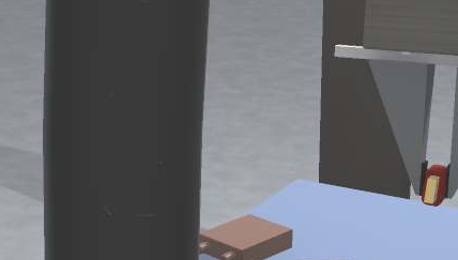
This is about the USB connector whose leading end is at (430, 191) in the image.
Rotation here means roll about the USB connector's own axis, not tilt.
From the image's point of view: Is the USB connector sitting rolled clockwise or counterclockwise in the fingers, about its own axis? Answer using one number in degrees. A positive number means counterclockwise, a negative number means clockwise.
-4
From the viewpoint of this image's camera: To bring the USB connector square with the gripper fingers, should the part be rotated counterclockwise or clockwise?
counterclockwise
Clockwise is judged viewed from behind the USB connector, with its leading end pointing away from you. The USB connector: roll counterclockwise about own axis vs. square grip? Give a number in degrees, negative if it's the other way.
4
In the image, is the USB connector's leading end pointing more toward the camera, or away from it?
toward
